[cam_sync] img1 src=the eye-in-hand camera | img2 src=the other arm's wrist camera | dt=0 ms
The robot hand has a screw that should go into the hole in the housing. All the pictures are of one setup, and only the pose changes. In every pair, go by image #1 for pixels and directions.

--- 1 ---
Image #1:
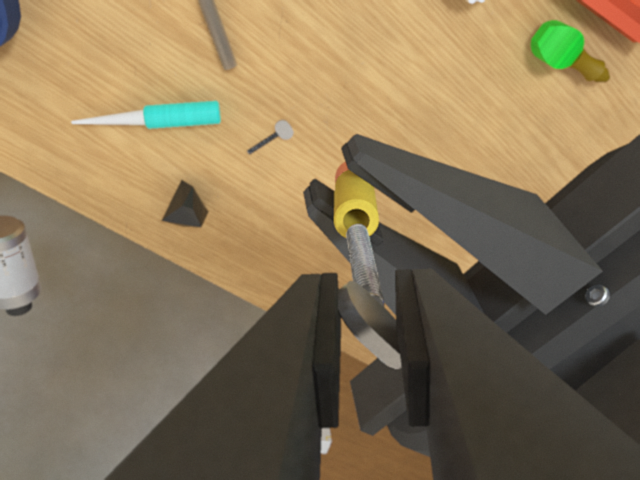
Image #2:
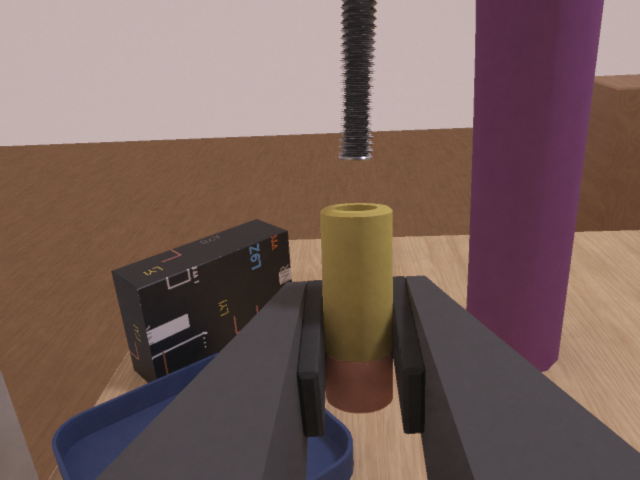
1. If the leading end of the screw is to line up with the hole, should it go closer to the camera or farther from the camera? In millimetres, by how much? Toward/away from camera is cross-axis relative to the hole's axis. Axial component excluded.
0 mm
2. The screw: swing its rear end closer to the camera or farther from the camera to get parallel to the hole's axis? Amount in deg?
0°
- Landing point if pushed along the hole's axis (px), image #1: (356, 220)
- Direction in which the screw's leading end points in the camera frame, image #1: [-0.02, -0.44, 0.90]

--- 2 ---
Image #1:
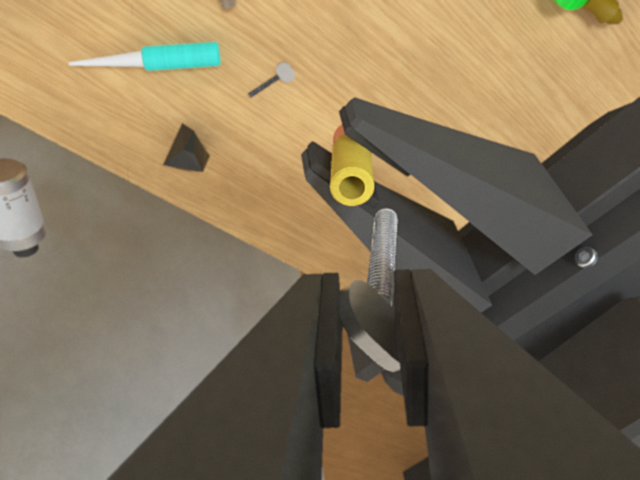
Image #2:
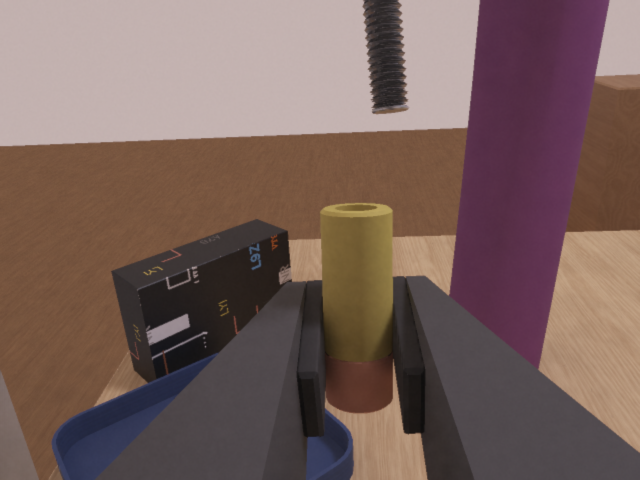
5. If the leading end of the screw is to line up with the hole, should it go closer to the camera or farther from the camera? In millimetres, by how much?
Closer, 1 mm
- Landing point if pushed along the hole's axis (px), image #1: (382, 189)
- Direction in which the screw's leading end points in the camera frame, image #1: [0.15, -0.55, 0.82]
